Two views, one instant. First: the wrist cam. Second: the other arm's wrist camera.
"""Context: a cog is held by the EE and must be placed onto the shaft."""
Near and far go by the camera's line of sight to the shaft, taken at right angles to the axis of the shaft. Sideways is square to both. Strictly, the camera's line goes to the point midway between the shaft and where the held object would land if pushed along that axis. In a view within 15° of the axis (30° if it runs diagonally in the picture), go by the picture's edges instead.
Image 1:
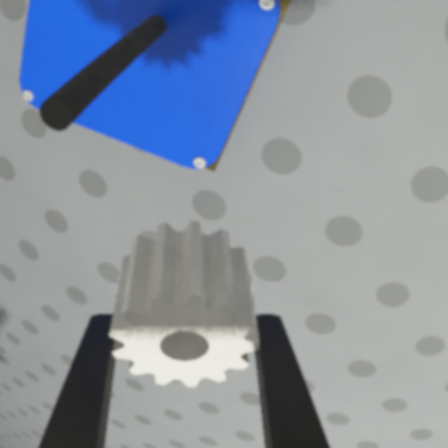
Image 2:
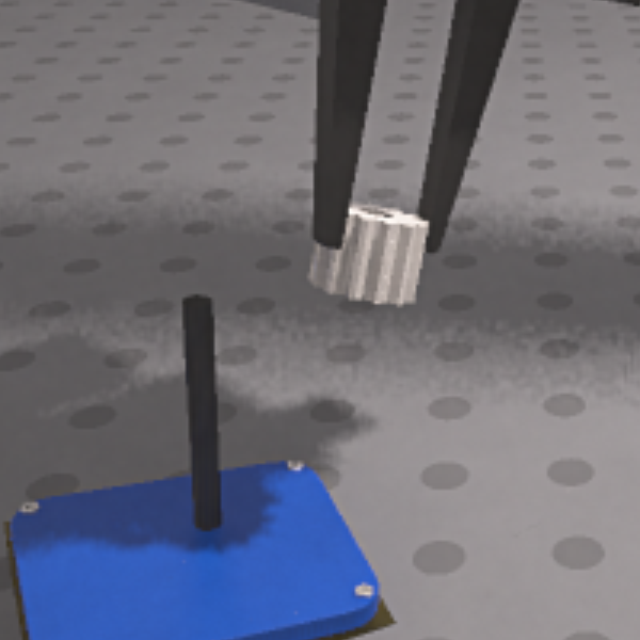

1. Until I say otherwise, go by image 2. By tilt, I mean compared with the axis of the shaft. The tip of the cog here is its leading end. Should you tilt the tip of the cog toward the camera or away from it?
away
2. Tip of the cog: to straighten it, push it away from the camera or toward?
Away
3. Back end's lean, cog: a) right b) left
a
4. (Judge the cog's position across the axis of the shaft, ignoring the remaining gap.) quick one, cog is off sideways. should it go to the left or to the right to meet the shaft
to the left
